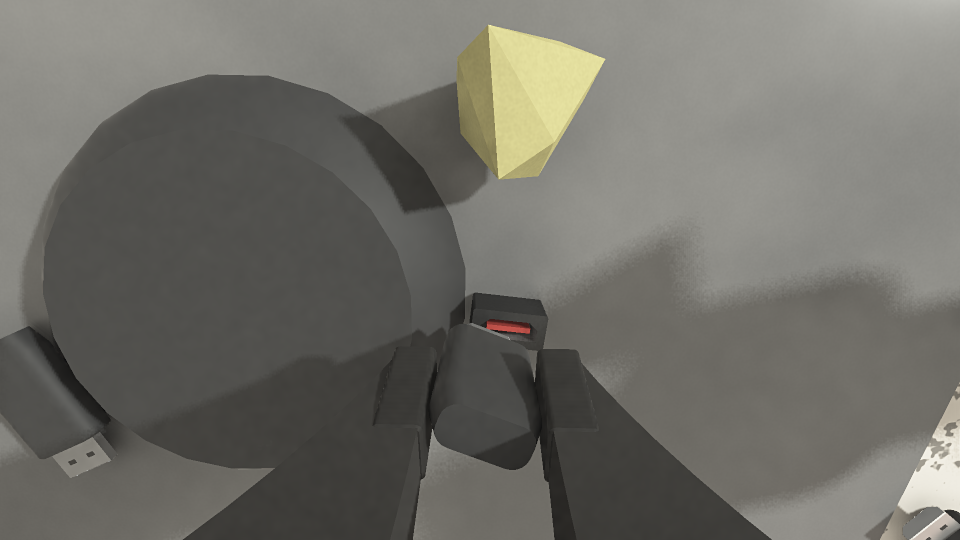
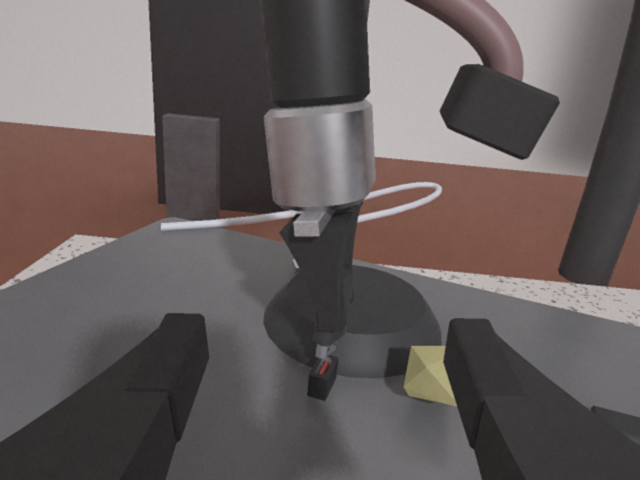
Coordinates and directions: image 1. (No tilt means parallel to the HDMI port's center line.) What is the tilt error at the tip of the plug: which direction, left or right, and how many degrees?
Right, 2°

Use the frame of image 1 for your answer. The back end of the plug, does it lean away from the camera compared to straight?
No

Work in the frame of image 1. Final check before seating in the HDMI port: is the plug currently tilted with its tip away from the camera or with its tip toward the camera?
It is tilted with its tip 3° away from the camera.

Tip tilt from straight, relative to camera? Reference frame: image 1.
3° away from the camera.

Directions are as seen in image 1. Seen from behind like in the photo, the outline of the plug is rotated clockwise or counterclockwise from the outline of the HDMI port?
clockwise

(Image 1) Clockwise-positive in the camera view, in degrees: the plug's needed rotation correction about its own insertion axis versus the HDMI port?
-14°

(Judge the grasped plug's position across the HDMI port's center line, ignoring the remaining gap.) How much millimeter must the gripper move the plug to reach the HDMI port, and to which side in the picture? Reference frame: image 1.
5.7 mm to the right

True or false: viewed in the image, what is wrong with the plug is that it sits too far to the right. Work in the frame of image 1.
False
